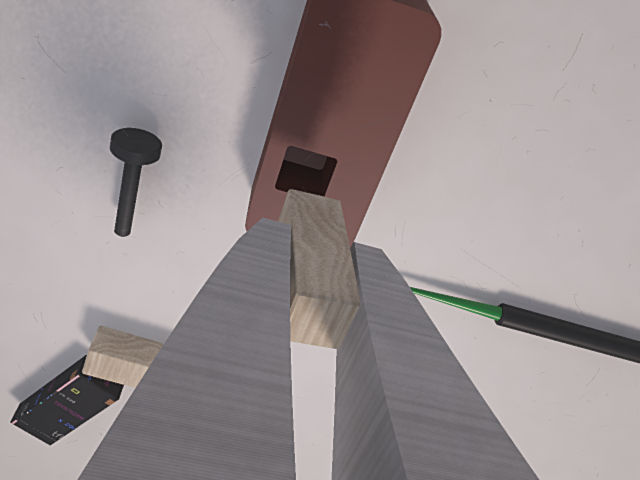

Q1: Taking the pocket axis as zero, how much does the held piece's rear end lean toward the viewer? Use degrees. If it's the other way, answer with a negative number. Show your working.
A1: If it were straight, the held piece would be seen about 33° from end-on
It's seen about 34° from end-on
Its rear end leans 34 - 33 = 1° away from the viewer, so its tip points toward the viewer
Final answer: -1
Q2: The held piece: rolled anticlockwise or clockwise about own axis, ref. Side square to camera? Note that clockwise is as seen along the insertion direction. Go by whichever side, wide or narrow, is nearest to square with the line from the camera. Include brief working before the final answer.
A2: Across its tip, its midline runs from (283, 210) to (330, 220)
Square to the camera, that would run from (282, 218) to (331, 212)
So it's rolled about 23° clockwise
Final answer: Clockwise
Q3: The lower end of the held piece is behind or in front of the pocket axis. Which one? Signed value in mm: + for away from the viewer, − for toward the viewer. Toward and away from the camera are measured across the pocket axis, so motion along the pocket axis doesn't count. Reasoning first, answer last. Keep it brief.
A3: Tip at (307, 215), pocket at (305, 174)
Gap along the axis ≈ 23.9 mm
Pushed straight in, it lands at (308, 176)
Its miss has a component of 1.9 px away from the viewer
Scale that way ≈ 2.7 px/mm
Offset = 1.9 / 2.7 = 0.7 mm
Final answer: 0.7
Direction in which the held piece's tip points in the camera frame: [-0.08, -0.59, 0.80]
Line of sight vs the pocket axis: 29°
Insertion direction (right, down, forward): [0.00, -0.57, 0.82]
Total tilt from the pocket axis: 5°
